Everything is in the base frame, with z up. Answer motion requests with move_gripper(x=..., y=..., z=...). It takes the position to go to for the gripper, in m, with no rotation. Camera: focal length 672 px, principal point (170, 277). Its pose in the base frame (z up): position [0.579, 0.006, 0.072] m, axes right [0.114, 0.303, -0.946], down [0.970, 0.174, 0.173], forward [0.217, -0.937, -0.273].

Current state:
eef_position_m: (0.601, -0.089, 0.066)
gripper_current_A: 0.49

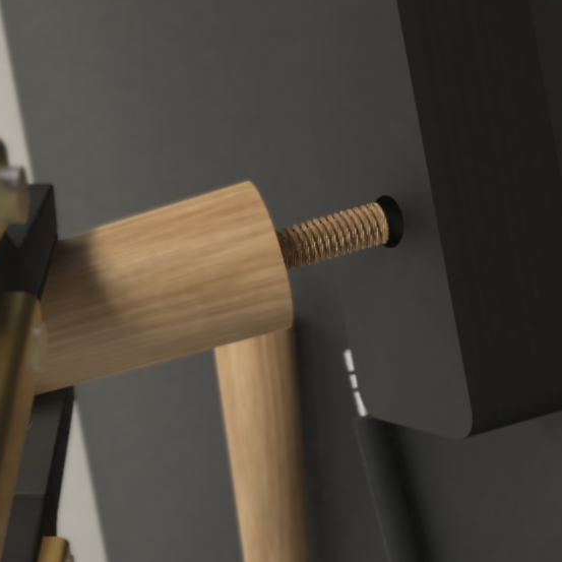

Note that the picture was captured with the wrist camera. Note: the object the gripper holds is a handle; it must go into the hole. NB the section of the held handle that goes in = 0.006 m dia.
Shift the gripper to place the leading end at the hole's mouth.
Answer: move_gripper(x=0.601, y=-0.089, z=0.065)
